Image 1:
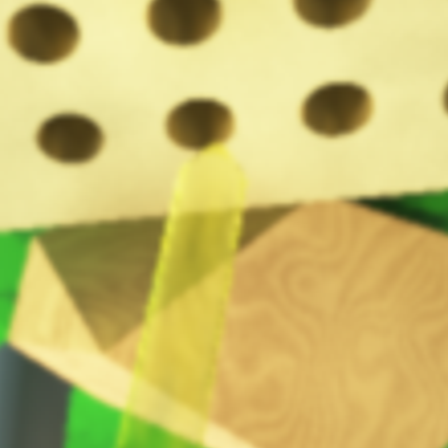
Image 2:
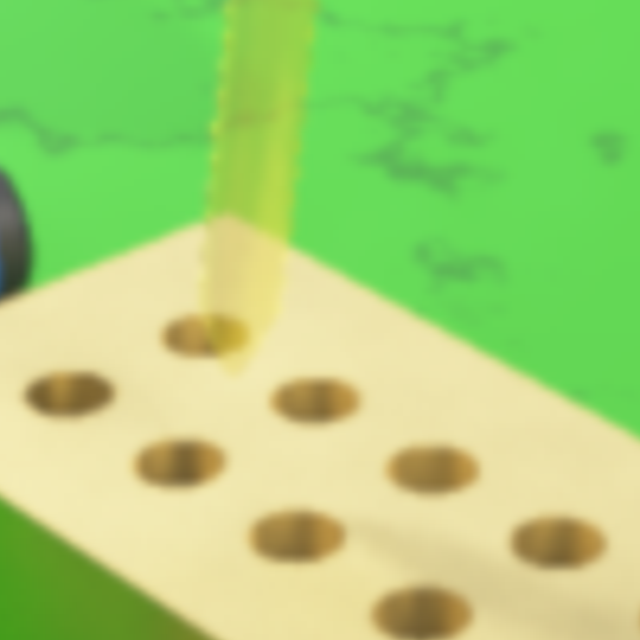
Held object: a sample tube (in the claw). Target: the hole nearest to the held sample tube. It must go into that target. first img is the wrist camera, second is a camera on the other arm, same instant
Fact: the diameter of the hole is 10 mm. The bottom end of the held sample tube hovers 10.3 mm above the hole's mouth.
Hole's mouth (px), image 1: [200, 124]
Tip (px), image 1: [218, 150]
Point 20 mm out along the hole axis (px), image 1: [197, 233]
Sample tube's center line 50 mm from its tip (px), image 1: [168, 403]
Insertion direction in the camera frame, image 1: [0.10, -0.85, 0.52]
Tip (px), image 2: [231, 372]
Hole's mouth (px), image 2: [179, 463]
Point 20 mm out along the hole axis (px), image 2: [172, 293]
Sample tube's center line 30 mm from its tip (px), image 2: [263, 86]
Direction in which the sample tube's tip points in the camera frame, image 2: [-0.15, 0.93, 0.33]
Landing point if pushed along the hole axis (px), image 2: [234, 458]
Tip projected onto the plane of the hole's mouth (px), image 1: [219, 96]
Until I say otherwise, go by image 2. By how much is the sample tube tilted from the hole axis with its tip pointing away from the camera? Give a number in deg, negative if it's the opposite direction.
-11
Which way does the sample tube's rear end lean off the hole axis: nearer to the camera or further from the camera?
Further
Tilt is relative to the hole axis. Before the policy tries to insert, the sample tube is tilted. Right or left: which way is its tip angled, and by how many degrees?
Left, 8 degrees
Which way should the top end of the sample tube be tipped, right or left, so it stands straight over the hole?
It should be tipped left.
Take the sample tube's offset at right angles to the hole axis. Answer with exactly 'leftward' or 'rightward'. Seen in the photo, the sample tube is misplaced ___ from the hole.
rightward
